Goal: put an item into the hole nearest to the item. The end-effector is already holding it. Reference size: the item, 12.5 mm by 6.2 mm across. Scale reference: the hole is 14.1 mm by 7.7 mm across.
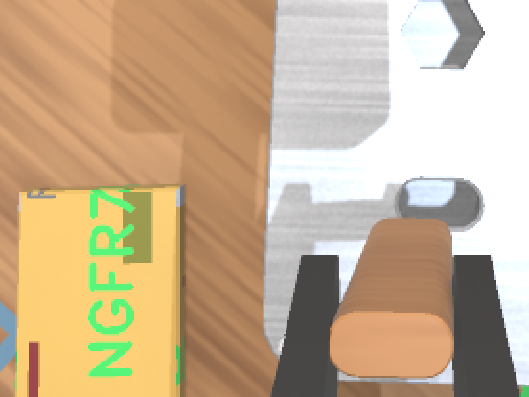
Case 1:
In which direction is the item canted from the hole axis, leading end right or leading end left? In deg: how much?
3° right
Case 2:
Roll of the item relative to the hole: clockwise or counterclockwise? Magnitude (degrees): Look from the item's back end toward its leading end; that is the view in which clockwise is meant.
1° counterclockwise
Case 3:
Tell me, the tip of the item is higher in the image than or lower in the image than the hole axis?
lower
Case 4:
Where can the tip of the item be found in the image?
[410, 238]
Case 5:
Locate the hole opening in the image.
[439, 204]
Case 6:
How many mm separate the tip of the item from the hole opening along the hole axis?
Unclear from nearly end-on: about 7 to 24 mm. A side view would help.
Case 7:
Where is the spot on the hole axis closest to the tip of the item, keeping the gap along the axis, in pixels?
[443, 225]
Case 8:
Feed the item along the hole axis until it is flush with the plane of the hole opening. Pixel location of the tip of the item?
[410, 216]
